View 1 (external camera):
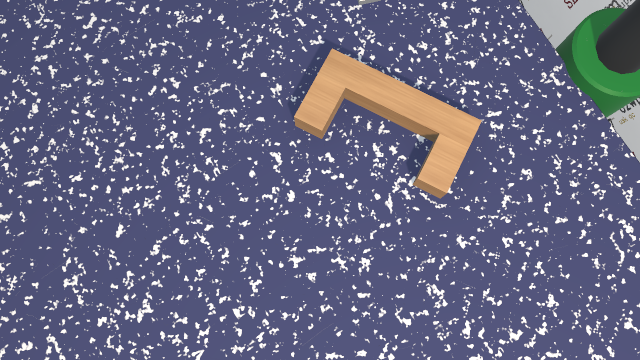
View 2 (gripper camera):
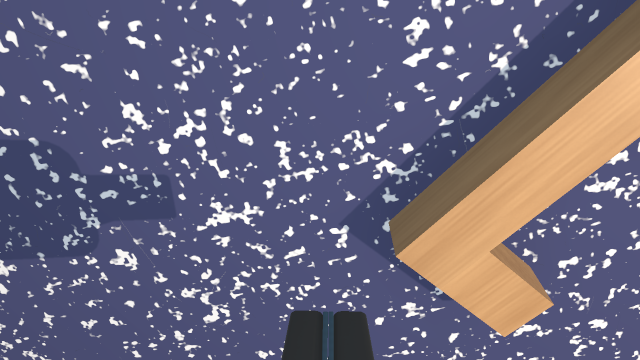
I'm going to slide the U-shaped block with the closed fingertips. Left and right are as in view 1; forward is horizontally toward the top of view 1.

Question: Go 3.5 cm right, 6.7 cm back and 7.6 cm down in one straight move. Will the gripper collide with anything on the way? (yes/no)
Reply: yes
